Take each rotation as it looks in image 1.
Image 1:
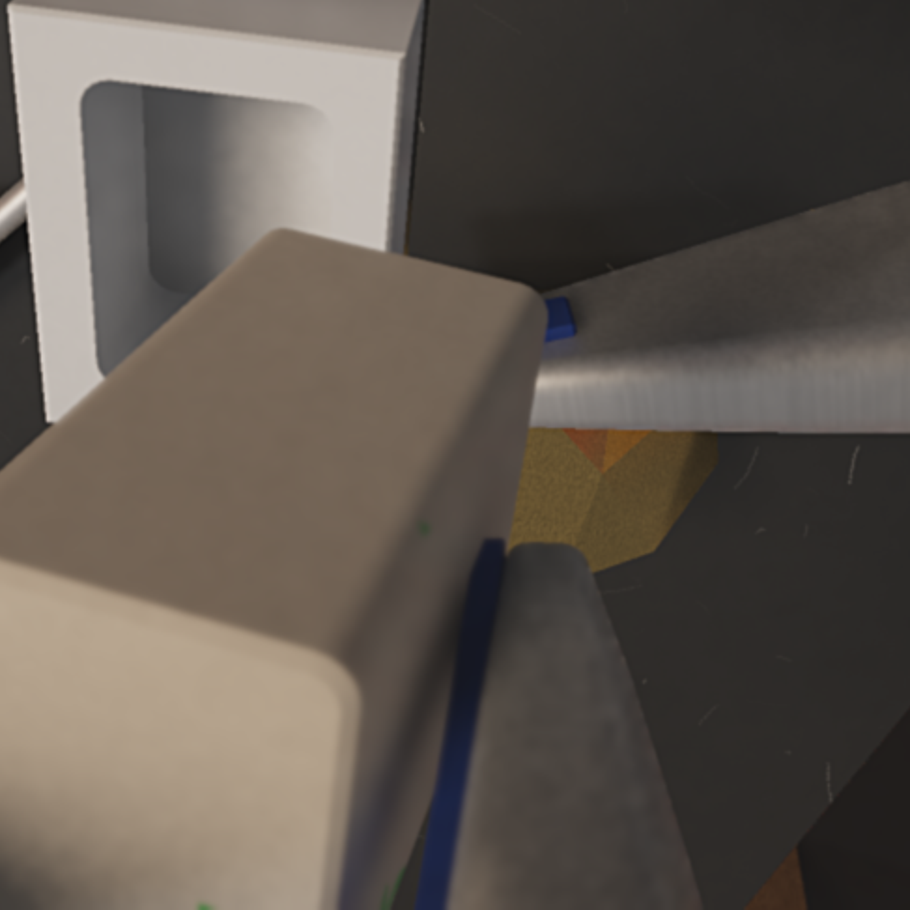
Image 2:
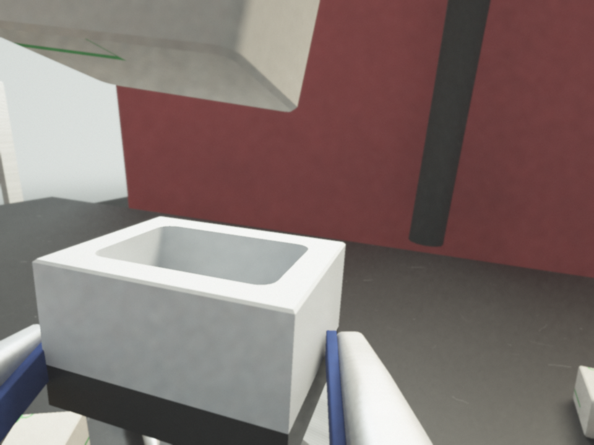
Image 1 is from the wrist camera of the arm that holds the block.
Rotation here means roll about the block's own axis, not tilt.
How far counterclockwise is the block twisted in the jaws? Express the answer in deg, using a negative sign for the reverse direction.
-10
